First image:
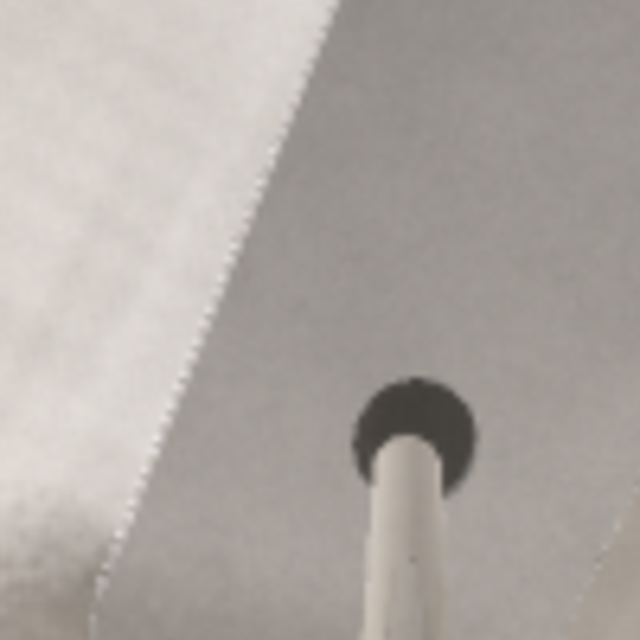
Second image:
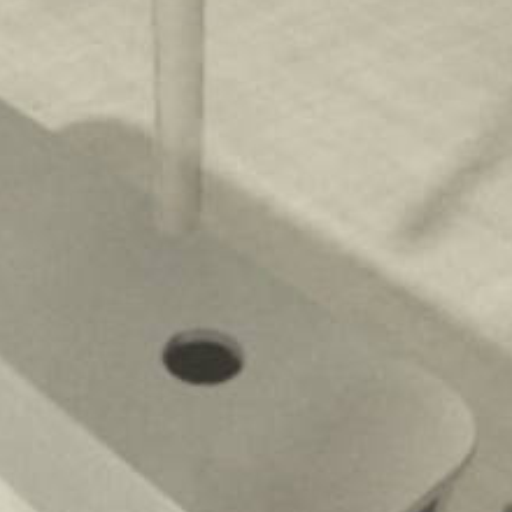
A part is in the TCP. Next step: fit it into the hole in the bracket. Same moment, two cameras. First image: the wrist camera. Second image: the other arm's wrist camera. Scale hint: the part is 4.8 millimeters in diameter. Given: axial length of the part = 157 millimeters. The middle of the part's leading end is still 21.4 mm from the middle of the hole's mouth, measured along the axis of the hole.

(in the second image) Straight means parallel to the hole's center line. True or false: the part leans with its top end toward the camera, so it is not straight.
True
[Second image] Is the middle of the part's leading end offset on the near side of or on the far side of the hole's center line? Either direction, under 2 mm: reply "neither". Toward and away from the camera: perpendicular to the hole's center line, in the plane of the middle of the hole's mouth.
neither
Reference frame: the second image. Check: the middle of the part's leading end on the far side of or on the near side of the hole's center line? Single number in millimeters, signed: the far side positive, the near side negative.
-1.3
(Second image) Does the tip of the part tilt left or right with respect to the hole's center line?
right
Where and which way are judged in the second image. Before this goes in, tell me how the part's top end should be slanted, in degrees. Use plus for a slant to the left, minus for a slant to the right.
-2°
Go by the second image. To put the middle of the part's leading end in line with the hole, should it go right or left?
right
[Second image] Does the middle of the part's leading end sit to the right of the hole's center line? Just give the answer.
no
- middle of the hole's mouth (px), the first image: (415, 444)
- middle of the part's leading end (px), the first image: (407, 470)
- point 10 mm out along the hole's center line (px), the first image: (426, 474)
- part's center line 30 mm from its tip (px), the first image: (406, 584)
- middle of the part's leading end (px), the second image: (179, 220)
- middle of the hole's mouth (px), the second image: (203, 356)
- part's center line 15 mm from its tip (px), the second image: (179, 103)
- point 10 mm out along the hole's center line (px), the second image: (207, 294)
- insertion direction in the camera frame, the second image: [0.03, 0.69, 0.73]
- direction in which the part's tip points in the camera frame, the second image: [0.08, 0.63, 0.77]
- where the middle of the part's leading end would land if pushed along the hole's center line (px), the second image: (173, 362)
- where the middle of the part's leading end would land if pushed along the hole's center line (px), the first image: (385, 406)
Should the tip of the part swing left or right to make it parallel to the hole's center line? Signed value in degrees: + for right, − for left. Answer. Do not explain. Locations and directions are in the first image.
-5
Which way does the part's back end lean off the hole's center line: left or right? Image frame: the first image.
left
